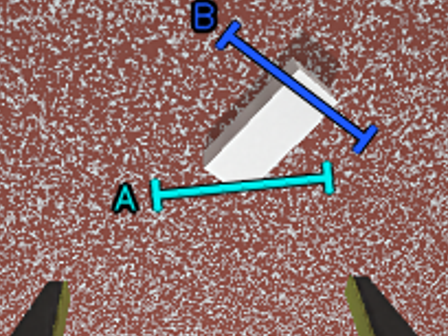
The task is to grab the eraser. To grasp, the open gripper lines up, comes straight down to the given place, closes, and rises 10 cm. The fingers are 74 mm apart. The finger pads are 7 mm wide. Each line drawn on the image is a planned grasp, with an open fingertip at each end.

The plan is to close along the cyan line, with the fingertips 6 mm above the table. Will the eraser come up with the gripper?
No
